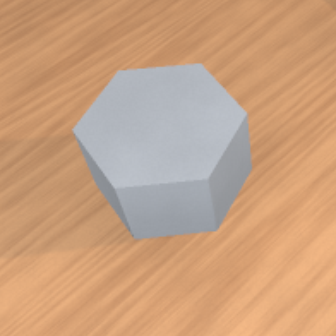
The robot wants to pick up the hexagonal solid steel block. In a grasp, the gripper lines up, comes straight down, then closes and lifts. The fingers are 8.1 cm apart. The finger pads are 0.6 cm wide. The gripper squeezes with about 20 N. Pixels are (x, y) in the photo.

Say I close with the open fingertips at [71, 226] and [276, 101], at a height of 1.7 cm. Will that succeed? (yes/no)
yes
